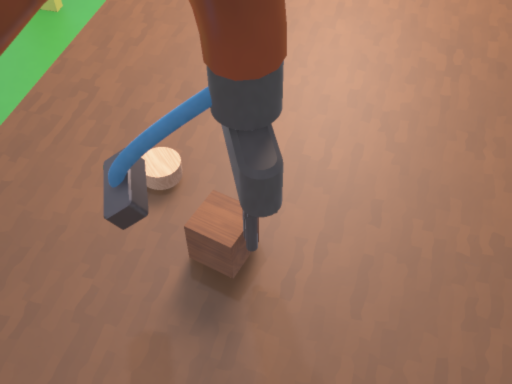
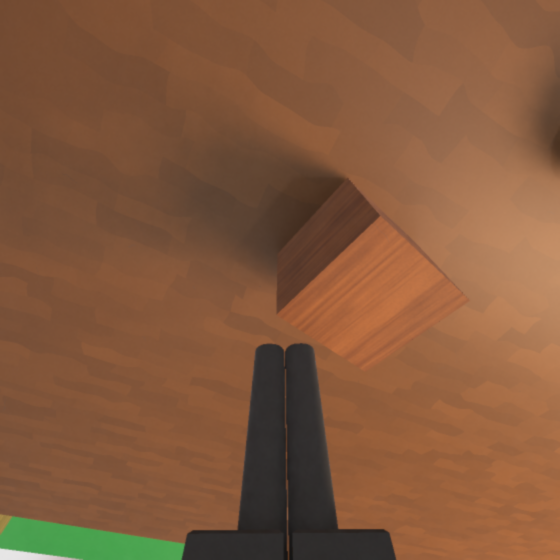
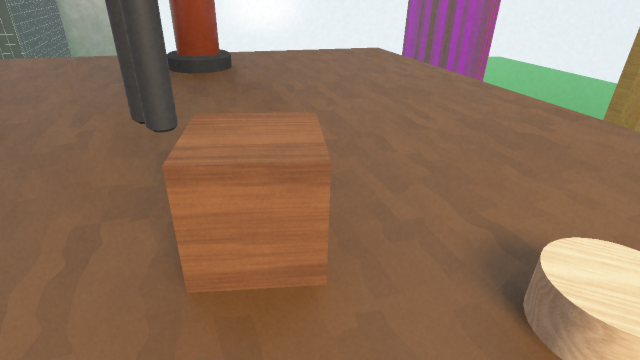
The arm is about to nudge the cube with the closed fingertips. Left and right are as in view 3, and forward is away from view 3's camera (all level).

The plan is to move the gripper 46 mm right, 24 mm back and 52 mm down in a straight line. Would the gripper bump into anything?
Yes.
